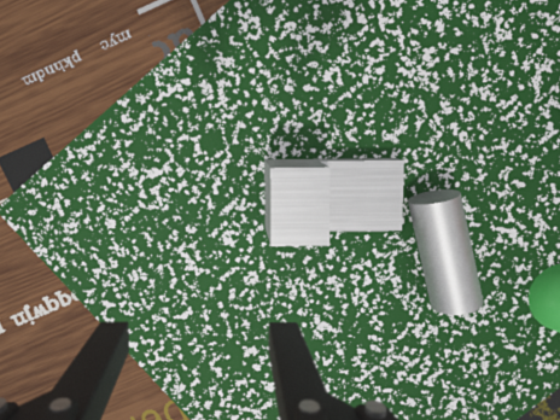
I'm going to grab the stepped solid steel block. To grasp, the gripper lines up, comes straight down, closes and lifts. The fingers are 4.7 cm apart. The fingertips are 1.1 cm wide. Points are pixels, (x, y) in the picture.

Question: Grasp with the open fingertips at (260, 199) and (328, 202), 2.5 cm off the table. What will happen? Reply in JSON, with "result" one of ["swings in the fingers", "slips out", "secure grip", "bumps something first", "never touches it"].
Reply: {"result": "secure grip"}
